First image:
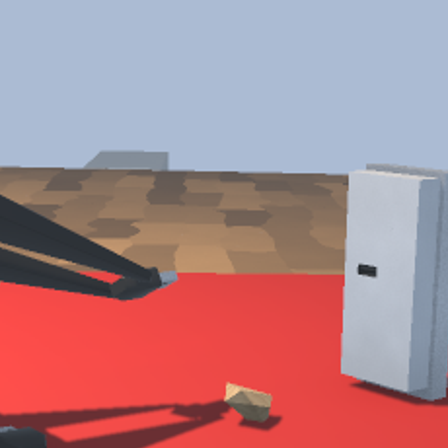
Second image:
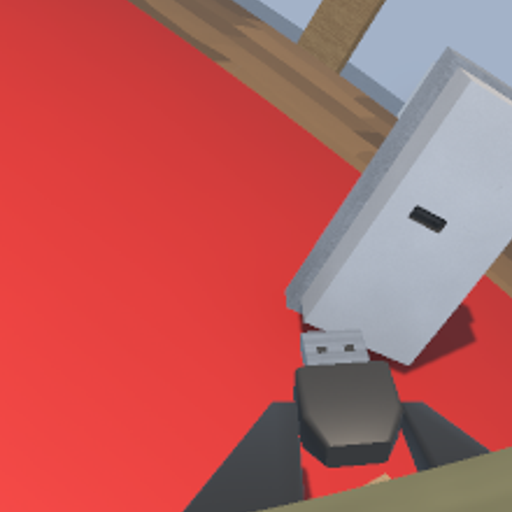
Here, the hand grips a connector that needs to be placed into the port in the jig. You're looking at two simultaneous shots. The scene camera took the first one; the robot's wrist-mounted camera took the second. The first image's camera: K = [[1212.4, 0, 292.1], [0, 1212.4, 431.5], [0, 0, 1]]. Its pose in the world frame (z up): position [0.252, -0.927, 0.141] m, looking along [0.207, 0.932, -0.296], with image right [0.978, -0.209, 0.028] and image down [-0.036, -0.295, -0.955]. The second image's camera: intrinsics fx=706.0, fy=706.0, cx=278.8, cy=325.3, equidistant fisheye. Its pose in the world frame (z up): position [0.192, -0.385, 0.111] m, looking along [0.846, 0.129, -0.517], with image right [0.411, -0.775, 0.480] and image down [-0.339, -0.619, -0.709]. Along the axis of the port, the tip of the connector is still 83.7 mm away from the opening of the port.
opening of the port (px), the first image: (367, 270)
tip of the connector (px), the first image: (169, 279)
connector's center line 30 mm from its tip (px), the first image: (118, 287)
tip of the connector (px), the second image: (330, 338)
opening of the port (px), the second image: (427, 219)
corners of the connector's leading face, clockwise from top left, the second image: (300, 331), (360, 328), (358, 345), (300, 349)
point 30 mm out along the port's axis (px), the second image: (450, 270)
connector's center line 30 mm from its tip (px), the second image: (358, 453)
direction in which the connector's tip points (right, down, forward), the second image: [-0.10, -0.63, 0.77]
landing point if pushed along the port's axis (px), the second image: (302, 164)
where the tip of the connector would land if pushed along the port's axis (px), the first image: (302, 263)

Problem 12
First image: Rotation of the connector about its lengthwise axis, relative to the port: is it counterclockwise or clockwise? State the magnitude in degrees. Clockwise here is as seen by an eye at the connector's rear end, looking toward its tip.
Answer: counterclockwise, 28°

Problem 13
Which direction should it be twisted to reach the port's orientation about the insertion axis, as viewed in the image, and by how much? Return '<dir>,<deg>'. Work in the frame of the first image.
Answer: clockwise,28

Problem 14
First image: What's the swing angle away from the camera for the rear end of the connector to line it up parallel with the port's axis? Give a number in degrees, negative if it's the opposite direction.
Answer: 4

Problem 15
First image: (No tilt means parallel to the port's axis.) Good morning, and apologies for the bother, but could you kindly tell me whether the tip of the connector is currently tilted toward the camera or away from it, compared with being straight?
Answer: Away

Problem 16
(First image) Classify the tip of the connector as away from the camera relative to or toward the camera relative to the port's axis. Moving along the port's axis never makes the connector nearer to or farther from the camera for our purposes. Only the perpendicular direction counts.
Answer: away

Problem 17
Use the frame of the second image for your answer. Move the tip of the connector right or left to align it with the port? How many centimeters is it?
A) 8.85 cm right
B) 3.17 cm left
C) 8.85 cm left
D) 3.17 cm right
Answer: D

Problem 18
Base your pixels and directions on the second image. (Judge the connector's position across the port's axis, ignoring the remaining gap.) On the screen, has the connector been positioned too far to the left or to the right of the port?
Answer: It has been positioned too far to the left.
